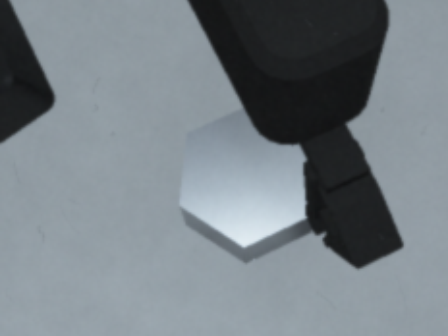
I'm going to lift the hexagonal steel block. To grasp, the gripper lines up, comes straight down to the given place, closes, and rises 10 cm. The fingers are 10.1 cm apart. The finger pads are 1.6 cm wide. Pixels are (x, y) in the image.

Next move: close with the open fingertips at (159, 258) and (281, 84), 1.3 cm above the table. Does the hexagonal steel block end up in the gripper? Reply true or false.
true
